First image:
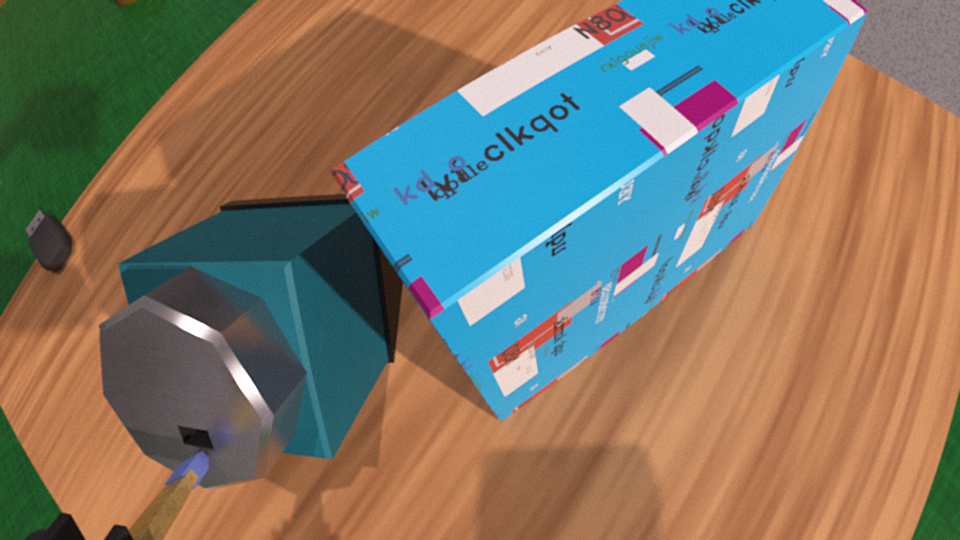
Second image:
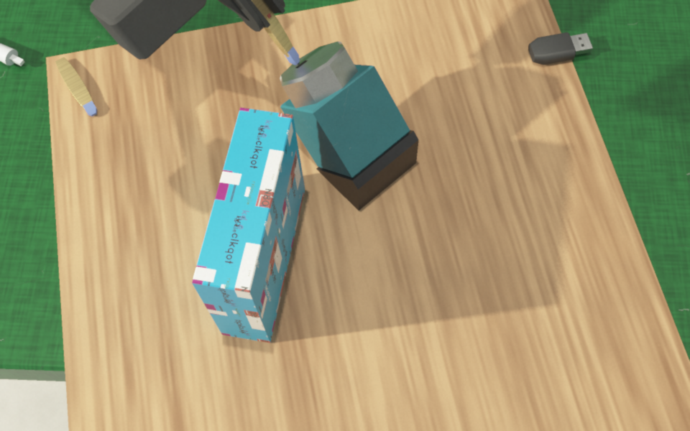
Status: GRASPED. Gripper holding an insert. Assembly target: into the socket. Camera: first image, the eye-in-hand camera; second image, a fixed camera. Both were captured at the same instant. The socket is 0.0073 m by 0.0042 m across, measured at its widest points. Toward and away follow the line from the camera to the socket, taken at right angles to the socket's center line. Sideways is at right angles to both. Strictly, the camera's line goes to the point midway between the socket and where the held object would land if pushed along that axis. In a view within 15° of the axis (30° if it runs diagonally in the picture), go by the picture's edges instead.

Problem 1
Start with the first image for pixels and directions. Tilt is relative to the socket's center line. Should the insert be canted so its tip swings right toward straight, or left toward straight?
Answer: Right
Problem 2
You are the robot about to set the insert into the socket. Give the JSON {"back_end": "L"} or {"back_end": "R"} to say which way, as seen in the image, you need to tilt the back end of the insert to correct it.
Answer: {"back_end": "L"}
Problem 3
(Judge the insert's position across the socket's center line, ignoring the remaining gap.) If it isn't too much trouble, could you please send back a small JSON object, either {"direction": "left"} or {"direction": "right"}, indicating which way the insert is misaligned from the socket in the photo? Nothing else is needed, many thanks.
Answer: {"direction": "right"}
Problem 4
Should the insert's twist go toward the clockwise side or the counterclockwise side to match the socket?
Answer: clockwise
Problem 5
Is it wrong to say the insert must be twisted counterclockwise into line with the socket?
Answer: Yes
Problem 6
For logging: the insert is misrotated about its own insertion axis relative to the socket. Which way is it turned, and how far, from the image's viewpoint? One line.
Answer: counterclockwise 30 degrees
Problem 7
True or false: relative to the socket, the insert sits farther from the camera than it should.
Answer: True
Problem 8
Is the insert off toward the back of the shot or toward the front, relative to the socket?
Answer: Toward the back
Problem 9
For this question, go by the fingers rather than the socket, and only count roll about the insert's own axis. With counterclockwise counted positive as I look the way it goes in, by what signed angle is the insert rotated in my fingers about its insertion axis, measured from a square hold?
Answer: 30°
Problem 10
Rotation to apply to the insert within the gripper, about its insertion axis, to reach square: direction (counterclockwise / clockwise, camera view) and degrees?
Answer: clockwise, 30°
